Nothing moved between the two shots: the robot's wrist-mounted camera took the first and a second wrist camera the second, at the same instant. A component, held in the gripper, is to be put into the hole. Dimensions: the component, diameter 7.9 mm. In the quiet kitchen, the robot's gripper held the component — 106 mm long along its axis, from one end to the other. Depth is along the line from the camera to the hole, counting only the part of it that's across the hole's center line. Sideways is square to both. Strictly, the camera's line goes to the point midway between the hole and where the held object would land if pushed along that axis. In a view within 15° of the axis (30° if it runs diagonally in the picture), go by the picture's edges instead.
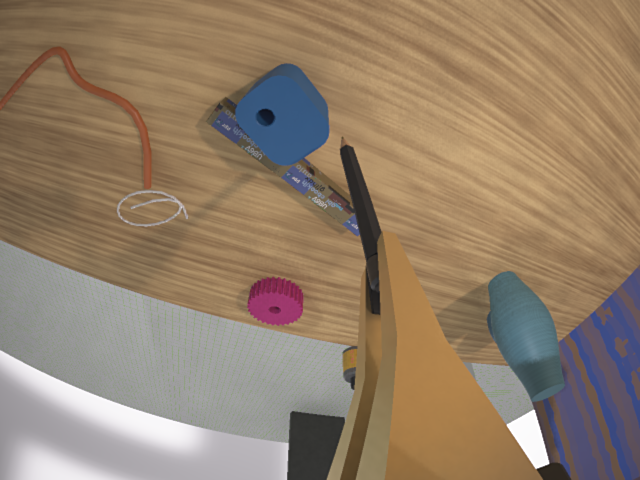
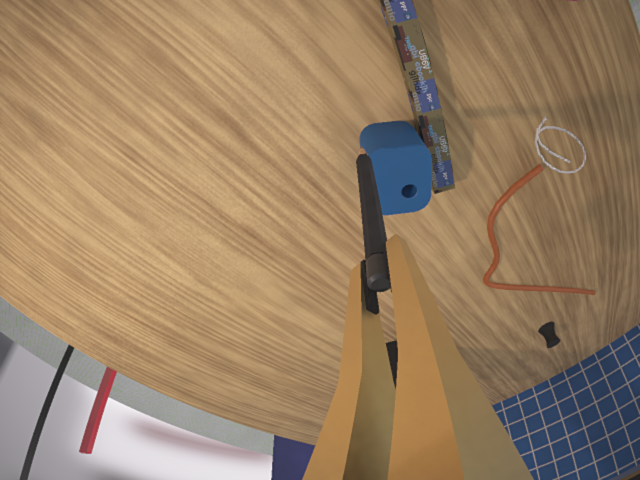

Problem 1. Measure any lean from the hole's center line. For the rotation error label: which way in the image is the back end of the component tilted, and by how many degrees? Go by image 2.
Left, 2°

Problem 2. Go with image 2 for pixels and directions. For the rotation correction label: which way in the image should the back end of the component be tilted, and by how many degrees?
Right, 2°

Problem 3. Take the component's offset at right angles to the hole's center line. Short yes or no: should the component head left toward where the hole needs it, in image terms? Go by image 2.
No

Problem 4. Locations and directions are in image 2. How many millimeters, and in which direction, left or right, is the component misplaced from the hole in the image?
17.7 mm, left

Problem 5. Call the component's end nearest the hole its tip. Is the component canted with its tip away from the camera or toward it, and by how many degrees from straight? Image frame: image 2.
Tip away from the camera, 3°

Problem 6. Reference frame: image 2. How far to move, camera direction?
39.4 mm away from the camera.
